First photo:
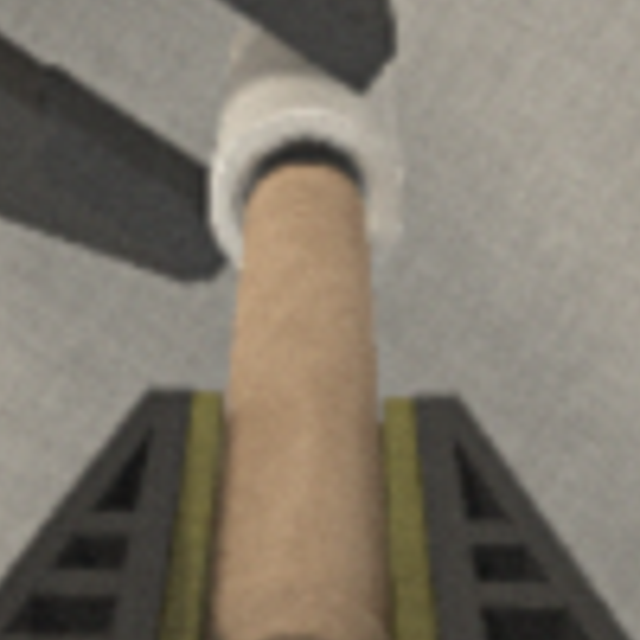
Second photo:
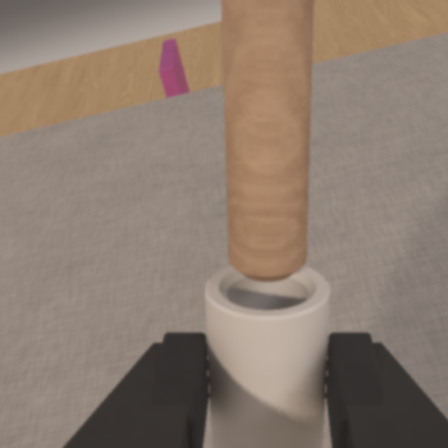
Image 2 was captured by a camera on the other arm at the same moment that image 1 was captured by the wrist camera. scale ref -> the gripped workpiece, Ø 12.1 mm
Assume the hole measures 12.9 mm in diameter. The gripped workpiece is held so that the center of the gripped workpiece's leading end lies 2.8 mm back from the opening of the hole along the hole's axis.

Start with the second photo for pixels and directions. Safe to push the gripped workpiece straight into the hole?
Yes. It's lined up and straight, so push it straight in.
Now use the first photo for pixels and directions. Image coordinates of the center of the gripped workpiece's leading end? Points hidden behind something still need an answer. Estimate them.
(306, 214)
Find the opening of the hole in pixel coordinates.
(307, 203)
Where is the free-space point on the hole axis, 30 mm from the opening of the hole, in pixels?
(304, 342)
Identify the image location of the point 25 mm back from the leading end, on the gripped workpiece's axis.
(304, 330)
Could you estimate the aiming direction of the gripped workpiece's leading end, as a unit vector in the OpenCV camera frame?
[0.02, -0.21, 0.98]
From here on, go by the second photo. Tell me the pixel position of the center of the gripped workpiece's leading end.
(267, 270)
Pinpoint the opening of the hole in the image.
(267, 286)
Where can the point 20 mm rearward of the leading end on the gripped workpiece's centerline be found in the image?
(267, 143)
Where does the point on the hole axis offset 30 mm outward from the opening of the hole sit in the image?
(267, 91)
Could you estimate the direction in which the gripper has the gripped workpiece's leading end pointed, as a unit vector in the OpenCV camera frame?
[0.00, 0.83, 0.56]
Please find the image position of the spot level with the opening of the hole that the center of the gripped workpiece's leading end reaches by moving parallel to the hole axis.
(267, 286)
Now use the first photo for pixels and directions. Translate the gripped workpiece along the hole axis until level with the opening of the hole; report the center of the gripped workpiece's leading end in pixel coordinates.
(307, 203)
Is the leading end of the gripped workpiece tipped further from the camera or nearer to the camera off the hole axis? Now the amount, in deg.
0°
